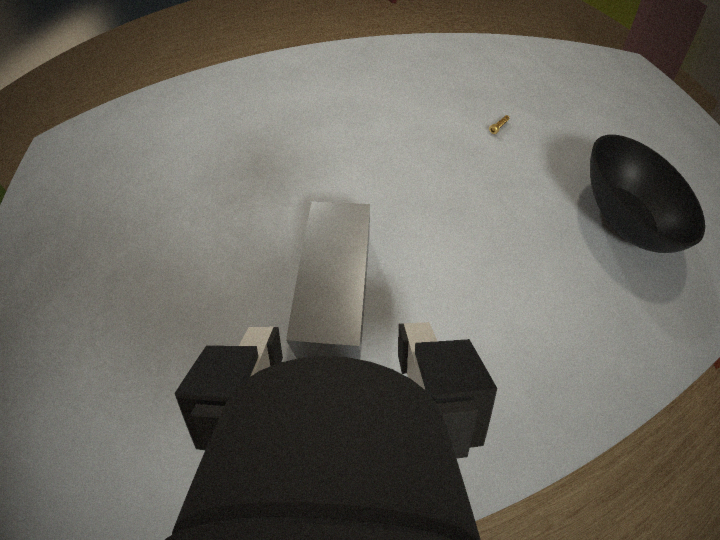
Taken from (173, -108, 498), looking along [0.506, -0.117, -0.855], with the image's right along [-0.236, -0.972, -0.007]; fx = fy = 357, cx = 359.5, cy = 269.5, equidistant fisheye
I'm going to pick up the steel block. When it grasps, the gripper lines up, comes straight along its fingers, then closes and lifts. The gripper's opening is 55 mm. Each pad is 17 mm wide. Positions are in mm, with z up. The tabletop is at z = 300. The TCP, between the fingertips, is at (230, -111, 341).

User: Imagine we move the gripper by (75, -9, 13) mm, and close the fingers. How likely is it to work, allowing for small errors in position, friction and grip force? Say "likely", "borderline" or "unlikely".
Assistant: unlikely

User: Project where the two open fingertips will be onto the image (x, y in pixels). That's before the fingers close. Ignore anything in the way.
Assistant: (275, 203) and (375, 199)

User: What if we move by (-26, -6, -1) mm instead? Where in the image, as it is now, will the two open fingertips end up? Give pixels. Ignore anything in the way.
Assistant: (302, 393) and (425, 389)

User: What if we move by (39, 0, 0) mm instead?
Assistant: (271, 273) and (376, 270)

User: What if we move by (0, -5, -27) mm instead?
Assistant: (300, 357) and (402, 354)

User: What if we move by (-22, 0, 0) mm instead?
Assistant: (288, 387) and (411, 384)

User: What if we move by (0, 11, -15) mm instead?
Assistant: (266, 356) and (373, 355)

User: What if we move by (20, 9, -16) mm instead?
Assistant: (266, 322) and (368, 320)
